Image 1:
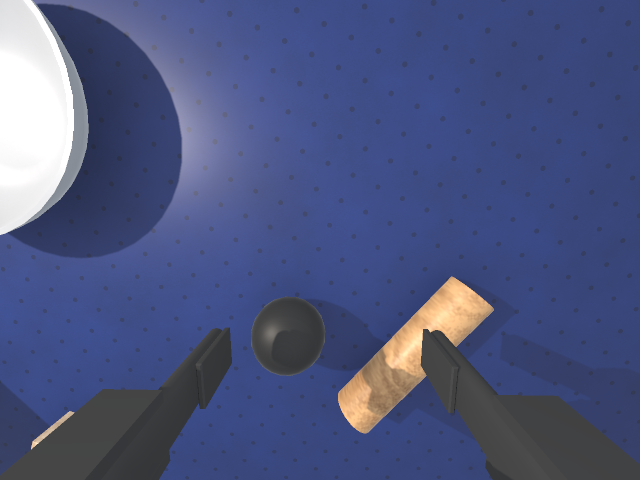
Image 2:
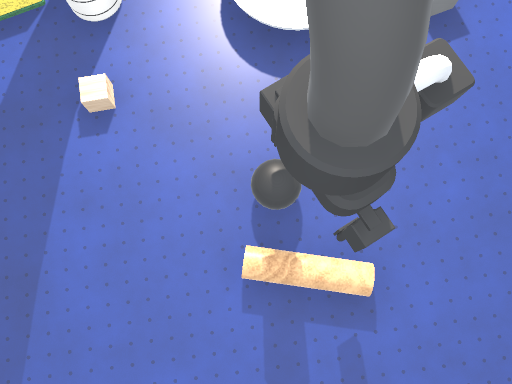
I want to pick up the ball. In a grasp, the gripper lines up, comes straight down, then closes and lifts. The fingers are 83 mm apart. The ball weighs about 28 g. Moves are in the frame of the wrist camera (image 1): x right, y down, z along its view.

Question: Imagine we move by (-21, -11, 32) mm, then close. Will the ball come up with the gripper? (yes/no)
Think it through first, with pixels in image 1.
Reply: Open fingertips: (214, 301) and (360, 302)
Their height above the table: 30 mm
Way in: clear.
The fingers overlap it by 8 mm from their tips.
They meet a corner or a slope.
That's too steep for friction to hold.
Answer: no
